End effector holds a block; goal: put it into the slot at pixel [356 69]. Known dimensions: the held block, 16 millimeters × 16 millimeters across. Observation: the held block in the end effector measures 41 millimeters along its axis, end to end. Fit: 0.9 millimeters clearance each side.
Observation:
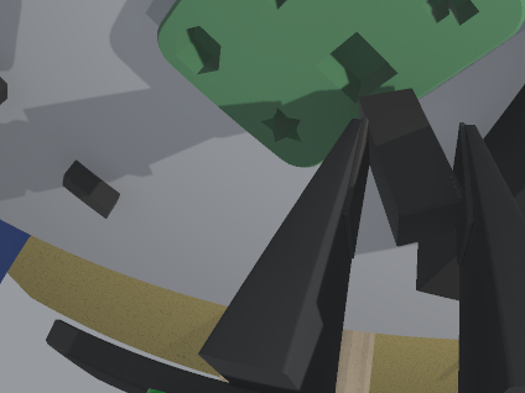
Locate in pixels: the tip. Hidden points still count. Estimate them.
(384, 111)
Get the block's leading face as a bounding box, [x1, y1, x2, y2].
[360, 88, 409, 132]
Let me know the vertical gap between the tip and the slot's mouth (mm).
5 mm
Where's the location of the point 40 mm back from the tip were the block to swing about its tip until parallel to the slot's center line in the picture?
(369, 214)
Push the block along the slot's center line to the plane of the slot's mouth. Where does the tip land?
(386, 102)
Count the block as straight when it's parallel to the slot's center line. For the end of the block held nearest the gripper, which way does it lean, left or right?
right
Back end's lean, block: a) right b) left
a
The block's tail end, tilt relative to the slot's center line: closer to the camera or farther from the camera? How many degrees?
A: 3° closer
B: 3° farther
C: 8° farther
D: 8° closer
B
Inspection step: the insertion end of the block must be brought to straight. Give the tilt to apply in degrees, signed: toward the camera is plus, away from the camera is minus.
-3°
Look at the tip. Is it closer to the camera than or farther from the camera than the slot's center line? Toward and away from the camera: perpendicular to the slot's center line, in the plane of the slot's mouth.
Farther
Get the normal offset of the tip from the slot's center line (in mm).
15 mm
